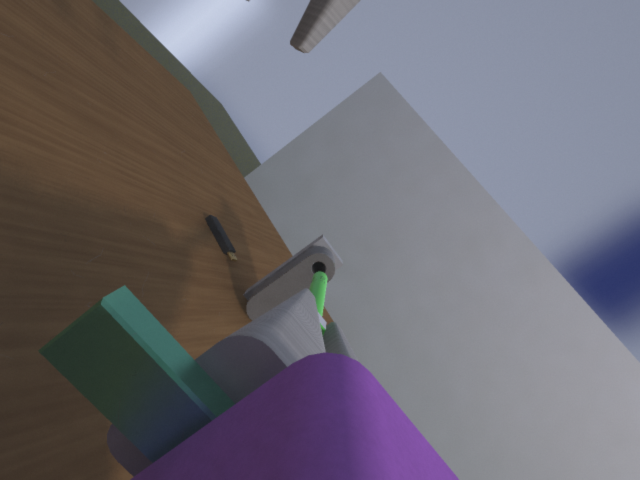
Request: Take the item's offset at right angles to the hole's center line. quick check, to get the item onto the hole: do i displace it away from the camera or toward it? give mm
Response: away from the camera, 3 mm
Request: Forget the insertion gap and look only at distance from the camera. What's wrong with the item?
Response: Too close to the camera.
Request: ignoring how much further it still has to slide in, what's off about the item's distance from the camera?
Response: it's too close
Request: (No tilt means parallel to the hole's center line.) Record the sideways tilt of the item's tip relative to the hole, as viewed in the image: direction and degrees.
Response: Right, 2.8°
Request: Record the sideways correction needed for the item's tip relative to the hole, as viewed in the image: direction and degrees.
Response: Left, 2.8°
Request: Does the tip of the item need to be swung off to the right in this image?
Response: No.
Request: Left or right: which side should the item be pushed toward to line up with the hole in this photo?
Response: left
